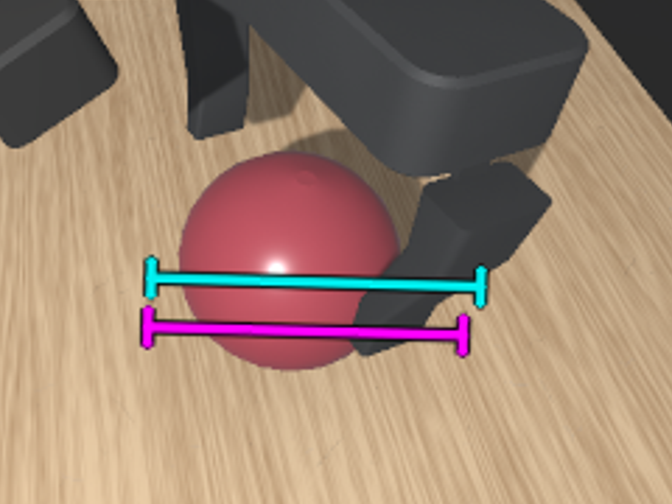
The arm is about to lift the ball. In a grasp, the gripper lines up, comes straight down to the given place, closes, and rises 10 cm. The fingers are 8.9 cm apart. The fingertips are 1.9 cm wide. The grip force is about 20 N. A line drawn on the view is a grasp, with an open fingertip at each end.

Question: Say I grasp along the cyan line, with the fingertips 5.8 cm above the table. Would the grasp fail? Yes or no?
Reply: Yes
